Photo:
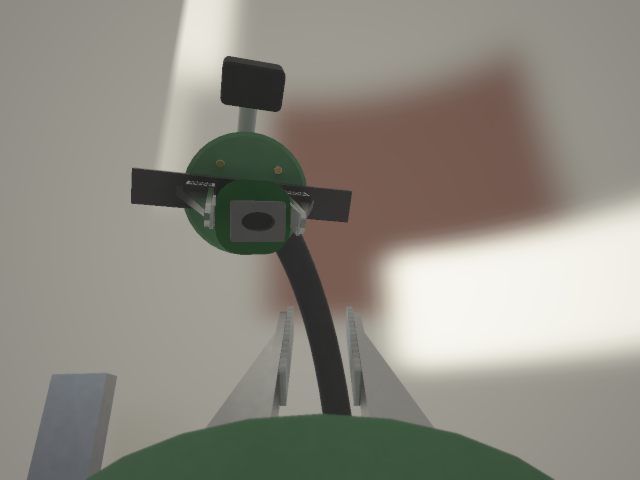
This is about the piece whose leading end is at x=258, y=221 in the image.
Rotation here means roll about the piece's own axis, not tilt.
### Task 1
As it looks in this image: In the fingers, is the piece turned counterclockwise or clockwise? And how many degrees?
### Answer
Counterclockwise, 4°
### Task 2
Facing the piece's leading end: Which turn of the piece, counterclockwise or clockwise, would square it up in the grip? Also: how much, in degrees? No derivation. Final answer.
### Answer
Clockwise, 4°
